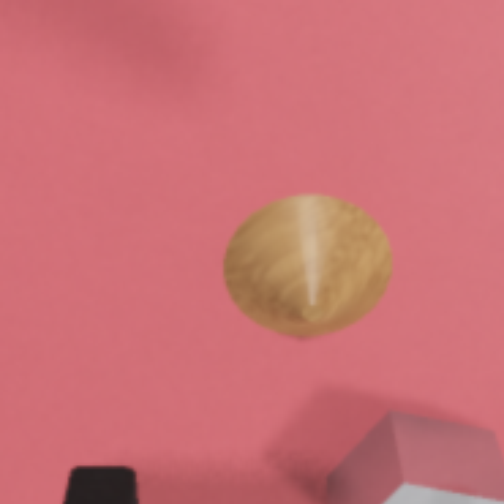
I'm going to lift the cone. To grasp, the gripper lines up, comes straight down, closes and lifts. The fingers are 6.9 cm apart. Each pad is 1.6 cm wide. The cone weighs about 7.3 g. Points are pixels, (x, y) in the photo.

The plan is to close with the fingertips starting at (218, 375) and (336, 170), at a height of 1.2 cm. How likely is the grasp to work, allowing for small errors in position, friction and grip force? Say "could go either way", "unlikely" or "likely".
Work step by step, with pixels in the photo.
Way in: clear.
The fingers overlap it by 0.7 cm from their tips.
They meet a corner or a slope.
That's too steep for friction to hold.
Answer: unlikely
